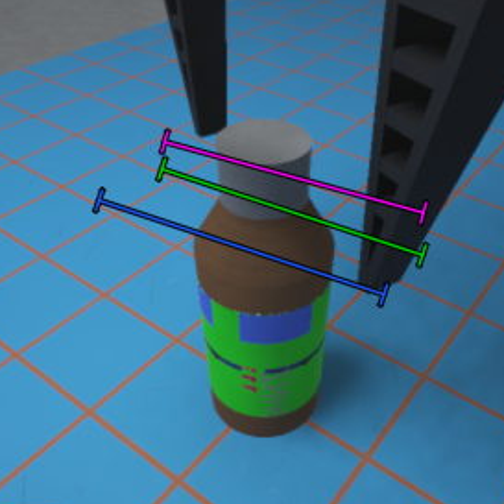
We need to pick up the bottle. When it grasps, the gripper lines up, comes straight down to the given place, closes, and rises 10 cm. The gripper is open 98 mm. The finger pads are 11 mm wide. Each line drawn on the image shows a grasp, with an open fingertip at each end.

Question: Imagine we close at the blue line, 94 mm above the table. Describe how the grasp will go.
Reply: It slips out as the fingers close.
